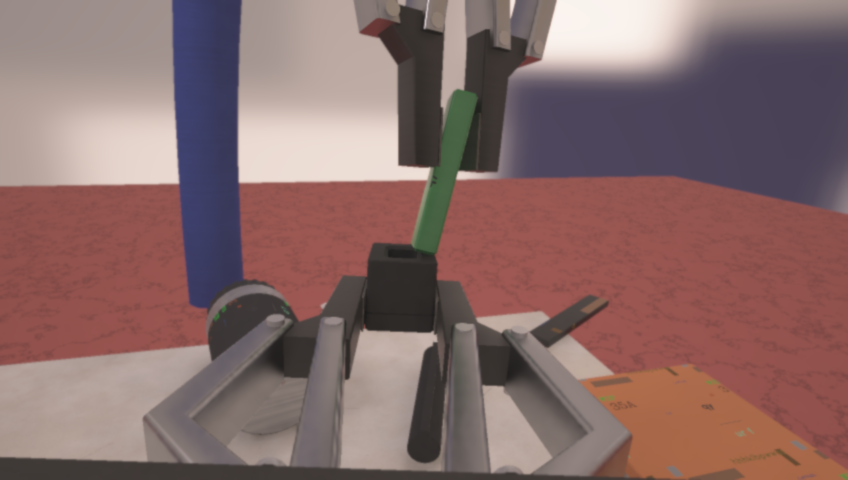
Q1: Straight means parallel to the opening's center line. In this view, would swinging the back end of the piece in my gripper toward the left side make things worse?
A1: No

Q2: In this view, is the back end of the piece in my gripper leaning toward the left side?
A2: No

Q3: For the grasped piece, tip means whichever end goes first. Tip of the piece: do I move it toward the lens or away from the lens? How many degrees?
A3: Away from the lens, 5.8°

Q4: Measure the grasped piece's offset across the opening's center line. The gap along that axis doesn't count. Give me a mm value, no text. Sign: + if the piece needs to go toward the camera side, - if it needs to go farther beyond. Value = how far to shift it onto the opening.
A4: -2.6

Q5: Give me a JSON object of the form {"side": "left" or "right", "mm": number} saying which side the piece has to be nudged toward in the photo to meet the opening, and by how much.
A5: {"side": "left", "mm": 7.0}
